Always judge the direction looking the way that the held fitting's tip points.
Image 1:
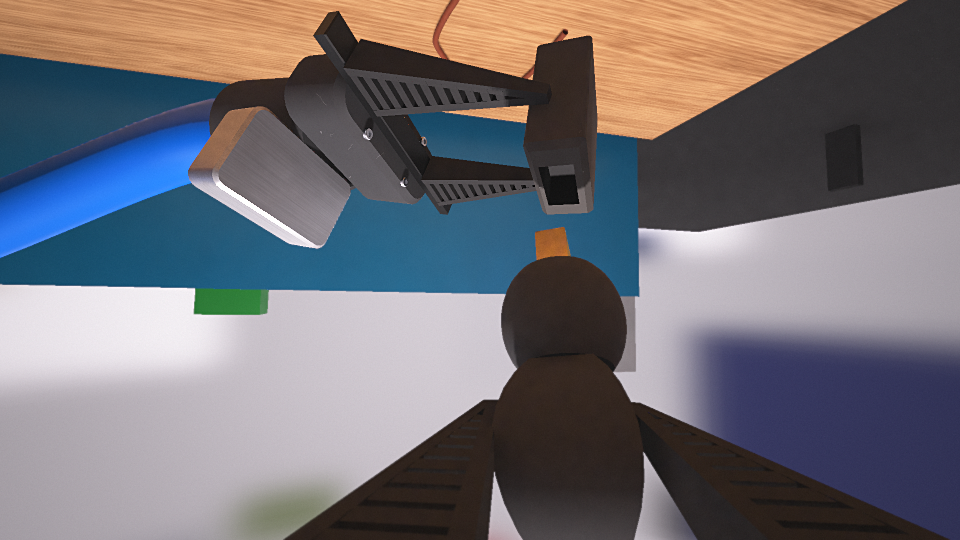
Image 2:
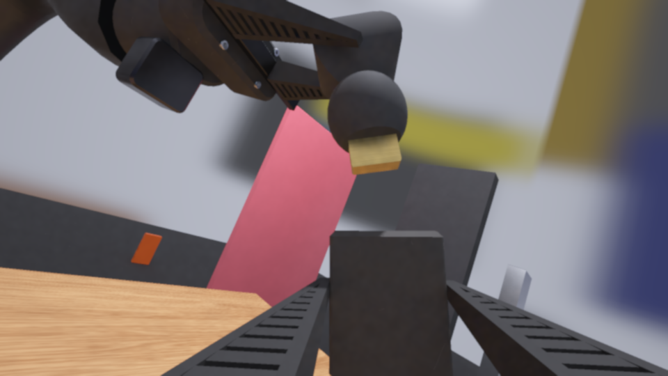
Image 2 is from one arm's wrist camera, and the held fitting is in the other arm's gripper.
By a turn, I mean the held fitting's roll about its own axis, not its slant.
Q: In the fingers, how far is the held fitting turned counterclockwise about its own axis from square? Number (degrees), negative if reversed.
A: 13

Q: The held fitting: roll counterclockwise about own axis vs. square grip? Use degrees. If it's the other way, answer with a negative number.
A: 13
